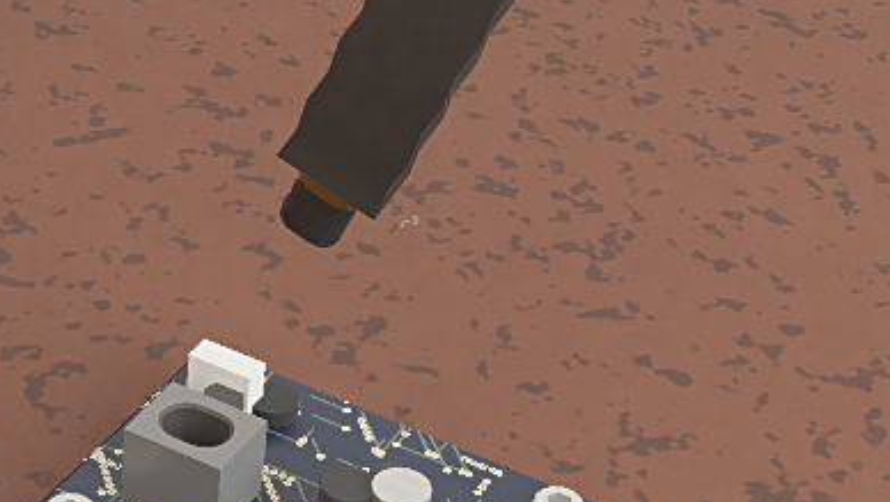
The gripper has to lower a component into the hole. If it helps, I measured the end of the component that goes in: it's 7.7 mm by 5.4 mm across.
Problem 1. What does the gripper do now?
Tilt the component's tail end 18° to the left and 10° away from the viewer, pivoting on its leading end. Roll it 5° clockwise, as seen from its tail end. Move the component 11.2 mm to the left and 0.8 mm away from the viewer. Then push it straight in.
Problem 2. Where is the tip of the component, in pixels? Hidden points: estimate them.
x=308, y=225
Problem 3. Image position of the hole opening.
x=196, y=424
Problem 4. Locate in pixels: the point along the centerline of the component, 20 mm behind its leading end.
x=379, y=103
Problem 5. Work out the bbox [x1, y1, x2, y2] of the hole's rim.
[161, 405, 230, 444]
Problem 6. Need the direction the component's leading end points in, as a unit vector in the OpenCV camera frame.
[-0.38, 0.63, 0.68]
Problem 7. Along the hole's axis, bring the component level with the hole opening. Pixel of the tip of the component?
x=287, y=436
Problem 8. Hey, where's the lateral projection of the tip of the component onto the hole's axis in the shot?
x=211, y=212
